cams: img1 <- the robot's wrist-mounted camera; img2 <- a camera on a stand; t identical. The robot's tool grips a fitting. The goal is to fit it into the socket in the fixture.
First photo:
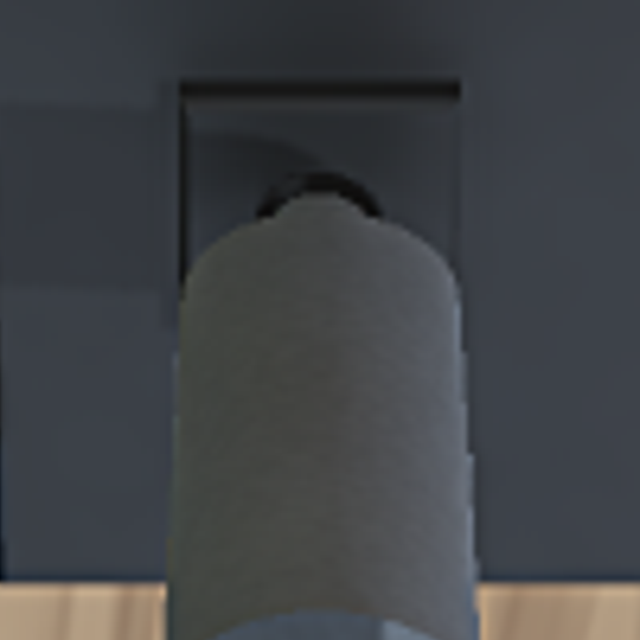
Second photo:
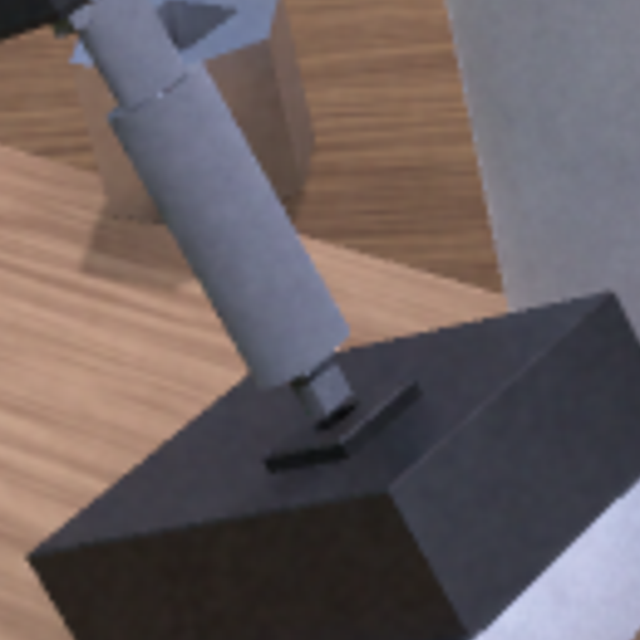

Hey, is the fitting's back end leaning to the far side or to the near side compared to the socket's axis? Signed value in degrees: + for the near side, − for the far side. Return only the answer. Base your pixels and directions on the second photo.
0

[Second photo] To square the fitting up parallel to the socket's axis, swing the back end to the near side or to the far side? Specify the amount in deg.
0°

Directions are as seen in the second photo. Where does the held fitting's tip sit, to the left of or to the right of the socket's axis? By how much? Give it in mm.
0.0 mm
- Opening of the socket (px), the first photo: (319, 228)
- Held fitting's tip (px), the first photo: (319, 242)
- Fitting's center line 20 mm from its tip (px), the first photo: (320, 471)
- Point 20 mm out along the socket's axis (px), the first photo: (320, 454)
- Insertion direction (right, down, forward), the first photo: [0.00, -0.39, 0.92]
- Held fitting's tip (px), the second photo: (330, 405)
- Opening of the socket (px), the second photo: (337, 416)
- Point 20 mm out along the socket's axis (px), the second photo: (245, 253)
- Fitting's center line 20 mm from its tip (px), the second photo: (239, 241)
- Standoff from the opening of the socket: 1.3 mm
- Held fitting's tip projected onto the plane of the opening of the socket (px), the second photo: (337, 416)
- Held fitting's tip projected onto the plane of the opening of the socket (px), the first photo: (319, 228)
